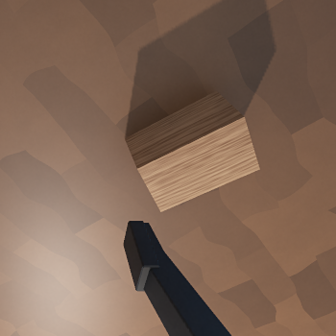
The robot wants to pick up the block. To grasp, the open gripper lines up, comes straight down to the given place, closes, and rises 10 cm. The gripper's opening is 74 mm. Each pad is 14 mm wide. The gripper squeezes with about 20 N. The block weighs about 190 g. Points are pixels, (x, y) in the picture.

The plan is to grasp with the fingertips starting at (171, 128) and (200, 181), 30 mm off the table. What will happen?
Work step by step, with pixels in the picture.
Way in: clear.
The fingers overlap it by 27 mm from their tips.
Width at the pads: 60 mm
Once gripped, the pads press on it head-on.
Weight: about 190 g
Center of mass: (188, 153), 3 mm horizontally from the middle of where it's gripped
The pads can hold that.
Answer: It's held firmly, and lifts cleanly.
